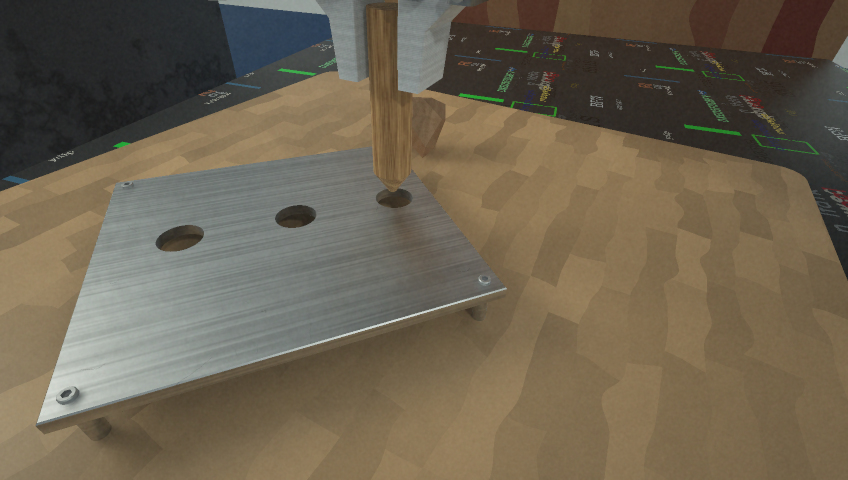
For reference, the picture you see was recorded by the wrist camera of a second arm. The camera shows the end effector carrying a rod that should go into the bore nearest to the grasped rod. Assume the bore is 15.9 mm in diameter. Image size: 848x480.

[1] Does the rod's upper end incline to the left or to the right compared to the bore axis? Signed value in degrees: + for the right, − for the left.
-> 0
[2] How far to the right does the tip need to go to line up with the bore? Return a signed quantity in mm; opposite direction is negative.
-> 0.6
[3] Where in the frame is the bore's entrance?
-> (394, 197)
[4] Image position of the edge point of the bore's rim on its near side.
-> (394, 207)
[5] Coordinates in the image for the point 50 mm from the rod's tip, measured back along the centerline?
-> (390, 64)
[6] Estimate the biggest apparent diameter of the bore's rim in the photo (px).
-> 37 px
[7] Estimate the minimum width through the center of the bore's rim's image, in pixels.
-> 20 px
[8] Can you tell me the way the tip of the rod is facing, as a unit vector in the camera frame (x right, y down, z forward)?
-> [-0.03, 0.79, 0.62]
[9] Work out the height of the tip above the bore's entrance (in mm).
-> 4.6 mm
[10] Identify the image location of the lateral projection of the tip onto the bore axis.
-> (394, 188)
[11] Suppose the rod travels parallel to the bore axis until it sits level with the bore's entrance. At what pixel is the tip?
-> (392, 199)
